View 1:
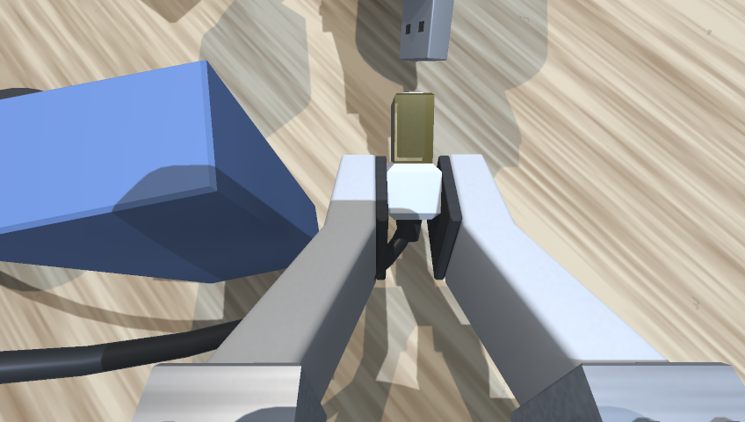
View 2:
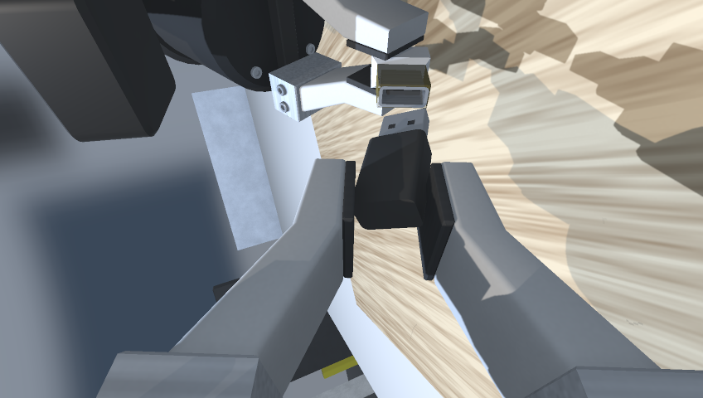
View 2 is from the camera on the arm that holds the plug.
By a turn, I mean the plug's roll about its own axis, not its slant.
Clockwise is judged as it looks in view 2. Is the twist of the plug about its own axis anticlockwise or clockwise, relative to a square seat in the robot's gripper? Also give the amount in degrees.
Anticlockwise, 23°
